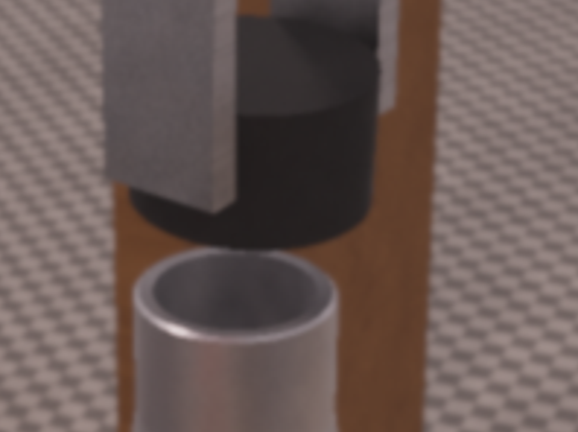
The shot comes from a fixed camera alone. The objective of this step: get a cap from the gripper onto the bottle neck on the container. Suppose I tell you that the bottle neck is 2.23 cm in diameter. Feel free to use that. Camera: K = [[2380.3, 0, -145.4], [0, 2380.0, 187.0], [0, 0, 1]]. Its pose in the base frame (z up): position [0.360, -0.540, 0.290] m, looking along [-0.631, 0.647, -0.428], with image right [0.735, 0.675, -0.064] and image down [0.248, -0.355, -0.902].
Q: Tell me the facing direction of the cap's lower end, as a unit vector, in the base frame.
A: [-0.04, 0.00, -1.00]
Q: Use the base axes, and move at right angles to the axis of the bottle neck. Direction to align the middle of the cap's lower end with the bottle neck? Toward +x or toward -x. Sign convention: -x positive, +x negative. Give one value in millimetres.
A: -1.8
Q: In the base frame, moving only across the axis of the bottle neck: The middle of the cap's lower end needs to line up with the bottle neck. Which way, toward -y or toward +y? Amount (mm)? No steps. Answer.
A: -y, 5.2 mm
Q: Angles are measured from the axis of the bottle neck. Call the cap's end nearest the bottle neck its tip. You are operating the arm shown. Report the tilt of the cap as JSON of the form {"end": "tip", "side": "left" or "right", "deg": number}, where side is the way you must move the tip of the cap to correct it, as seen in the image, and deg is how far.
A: {"end": "tip", "side": "right", "deg": 2}
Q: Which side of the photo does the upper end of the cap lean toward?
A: The right.
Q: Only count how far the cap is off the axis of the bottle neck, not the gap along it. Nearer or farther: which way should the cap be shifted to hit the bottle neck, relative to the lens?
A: Nearer
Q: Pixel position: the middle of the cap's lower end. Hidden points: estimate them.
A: (249, 196)
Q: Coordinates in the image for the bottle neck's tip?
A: (235, 290)
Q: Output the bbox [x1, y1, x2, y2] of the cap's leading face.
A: [128, 143, 371, 253]
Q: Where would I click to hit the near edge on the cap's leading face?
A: (248, 253)
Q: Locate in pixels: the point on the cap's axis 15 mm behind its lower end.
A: (254, 72)
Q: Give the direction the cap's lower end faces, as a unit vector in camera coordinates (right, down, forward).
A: [0.03, 0.89, 0.45]
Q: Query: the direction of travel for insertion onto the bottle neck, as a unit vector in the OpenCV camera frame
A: [0.06, 0.90, 0.43]
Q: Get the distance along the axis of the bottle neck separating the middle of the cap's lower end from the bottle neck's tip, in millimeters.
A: 9.0 mm
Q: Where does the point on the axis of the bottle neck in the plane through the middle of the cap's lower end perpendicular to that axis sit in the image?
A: (235, 217)
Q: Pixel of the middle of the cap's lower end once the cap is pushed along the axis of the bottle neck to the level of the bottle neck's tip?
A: (248, 268)
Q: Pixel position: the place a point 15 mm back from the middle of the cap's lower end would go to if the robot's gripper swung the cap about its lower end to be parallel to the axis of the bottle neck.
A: (250, 71)
